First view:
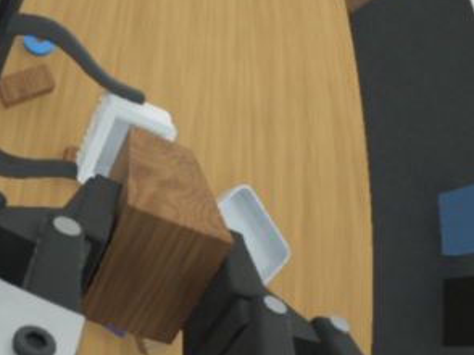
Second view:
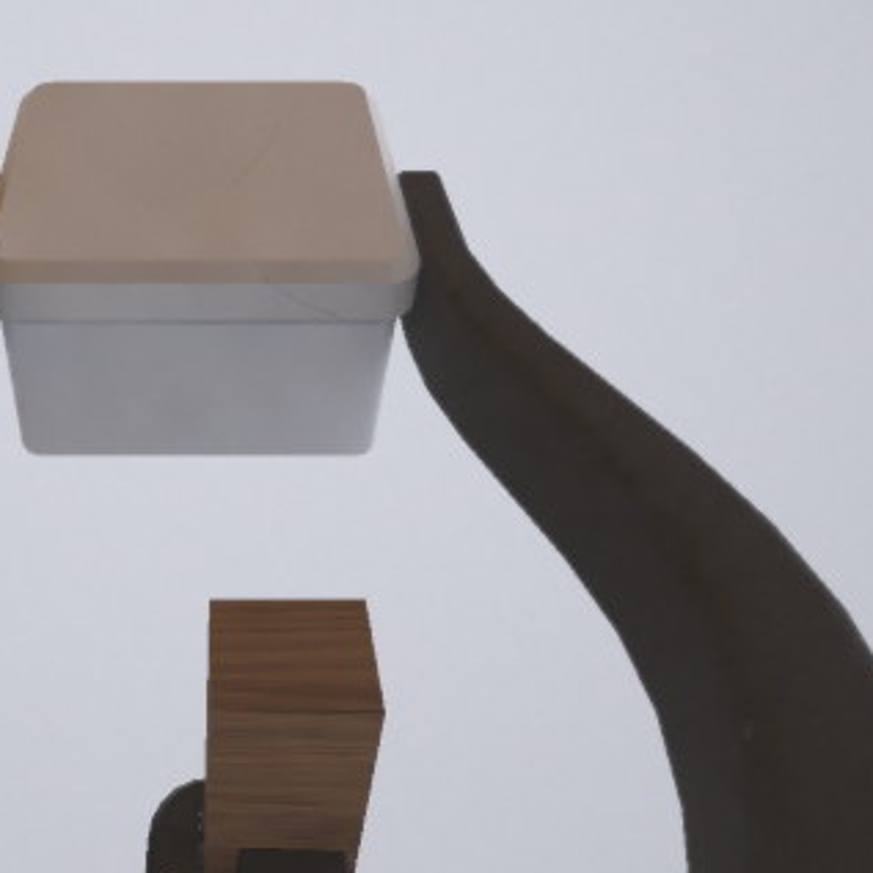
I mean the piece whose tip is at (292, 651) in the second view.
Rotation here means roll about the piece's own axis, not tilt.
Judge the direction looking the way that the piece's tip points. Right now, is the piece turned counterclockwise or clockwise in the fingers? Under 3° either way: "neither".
neither

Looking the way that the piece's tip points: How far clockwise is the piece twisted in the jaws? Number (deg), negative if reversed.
0

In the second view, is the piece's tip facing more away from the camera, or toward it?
Toward
